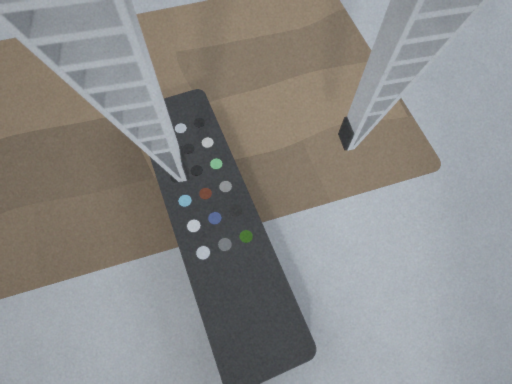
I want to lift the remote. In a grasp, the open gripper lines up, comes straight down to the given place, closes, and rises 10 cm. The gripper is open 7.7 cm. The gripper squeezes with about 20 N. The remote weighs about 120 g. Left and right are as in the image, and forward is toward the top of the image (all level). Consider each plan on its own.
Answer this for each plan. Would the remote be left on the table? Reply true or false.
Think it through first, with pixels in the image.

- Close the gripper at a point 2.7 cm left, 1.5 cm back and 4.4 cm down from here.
Open fingertips: (151, 231) and (281, 205)
Their height above the table: 0.5 cm
Way in: clear.
The fingers overlap it by 1.4 cm from their tips.
Width at the pads: 4.7 cm
Once gripped, the pads press on it about 10° from head-on.
Weight: about 120 g
Center of mass: (214, 218), 0.1 cm horizontally from the middle of where it's gripped
The pads can hold that.
Answer: false

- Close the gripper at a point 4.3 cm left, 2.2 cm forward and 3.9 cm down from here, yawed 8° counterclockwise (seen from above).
Open fingertips: (131, 176) and (252, 140)
Their height above the table: 1.1 cm
Way in: clear.
The fingers overlap it by 0.8 cm from their tips.
Width at the pads: 4.5 cm
Once gripped, the pads press on it head-on.
Weight: about 120 g
Center of mass: (214, 218), 4.2 cm horizontally from the middle of where it's gripped
The pads can hold that.
Answer: false

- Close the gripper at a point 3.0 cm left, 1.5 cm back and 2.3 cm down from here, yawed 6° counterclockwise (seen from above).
Open fingertips: (136, 223) and (277, 182)
Their height above the table: 2.6 cm
Way in: clear.
Between the pads: nothing. They close 0.8 cm short of it.
Answer: true

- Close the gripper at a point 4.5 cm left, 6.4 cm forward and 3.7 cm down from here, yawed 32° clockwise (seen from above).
Open fingertips: (142, 88) and (249, 119)
Their height above the table: 1.2 cm
Way in: clear.
The fingers overlap it by 0.6 cm from their tips.
They meet a corner or a slope.
That's too steep for friction to hold.
Answer: true

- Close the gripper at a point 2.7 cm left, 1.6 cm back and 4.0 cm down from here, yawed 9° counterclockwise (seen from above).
Open fingertips: (151, 239) and (279, 193)
Their height above the table: 1.0 cm
Way in: clear.
The fingers overlap it by 0.9 cm from their tips.
Width at the pads: 4.5 cm
Once gripped, the pads press on it head-on.
Weight: about 120 g
Center of mass: (214, 218), 0.0 cm horizontally from the middle of where it's gripped
The pads can hold that.
Answer: false
